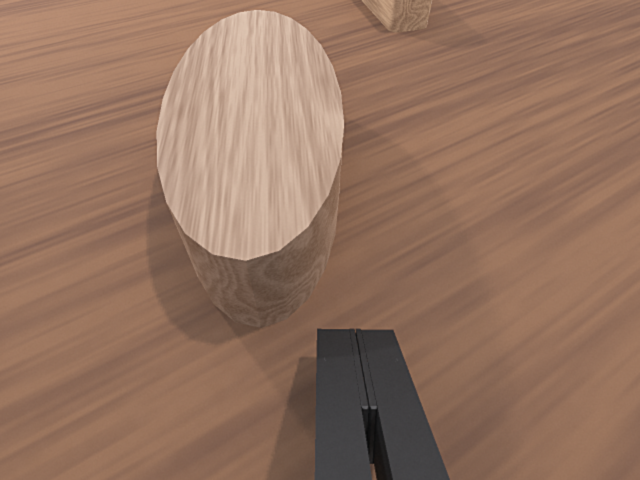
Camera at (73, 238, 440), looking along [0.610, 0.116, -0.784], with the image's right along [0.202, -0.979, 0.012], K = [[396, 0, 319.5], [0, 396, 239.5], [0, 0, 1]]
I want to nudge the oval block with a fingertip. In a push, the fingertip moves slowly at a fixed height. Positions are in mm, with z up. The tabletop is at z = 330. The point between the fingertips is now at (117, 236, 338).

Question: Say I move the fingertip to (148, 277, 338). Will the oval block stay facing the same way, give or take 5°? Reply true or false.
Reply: false

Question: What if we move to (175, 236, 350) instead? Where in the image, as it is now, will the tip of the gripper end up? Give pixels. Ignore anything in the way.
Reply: (382, 173)

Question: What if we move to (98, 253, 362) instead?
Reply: (262, 373)

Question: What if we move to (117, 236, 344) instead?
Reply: (355, 342)

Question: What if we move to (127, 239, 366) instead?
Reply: (356, 260)

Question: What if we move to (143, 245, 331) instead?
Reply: (337, 277)
